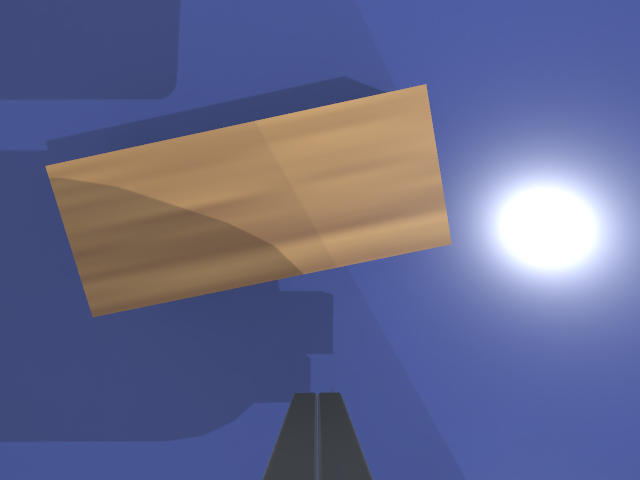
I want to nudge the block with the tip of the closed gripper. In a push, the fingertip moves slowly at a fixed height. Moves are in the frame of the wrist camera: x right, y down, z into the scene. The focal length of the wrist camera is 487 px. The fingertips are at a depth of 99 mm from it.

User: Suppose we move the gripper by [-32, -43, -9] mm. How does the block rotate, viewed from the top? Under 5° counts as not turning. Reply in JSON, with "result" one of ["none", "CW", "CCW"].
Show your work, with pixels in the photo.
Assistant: The push goes from [317, 414] to [146, 200].
In the photo, it goes mostly up.
The center of mass is at [260, 198].
The push's line passes left of the center of mass.
Pushing up, left of the center of mass, turns it clockwise.
Answer: {"result": "CW"}
